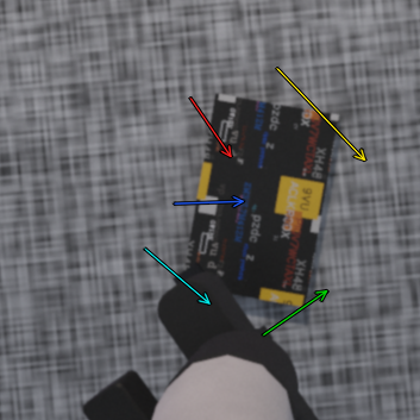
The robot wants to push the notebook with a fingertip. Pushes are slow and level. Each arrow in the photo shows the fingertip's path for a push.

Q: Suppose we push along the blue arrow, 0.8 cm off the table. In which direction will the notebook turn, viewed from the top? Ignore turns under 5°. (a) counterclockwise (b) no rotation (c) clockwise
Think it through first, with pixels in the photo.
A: The push goes from (174, 203) to (242, 201).
In the photo, it goes mostly right.
The center of mass is at (260, 200).
The push's line passes through the center of mass.
Pushing right, through the center of mass, slides it with almost no turn.
Answer: b
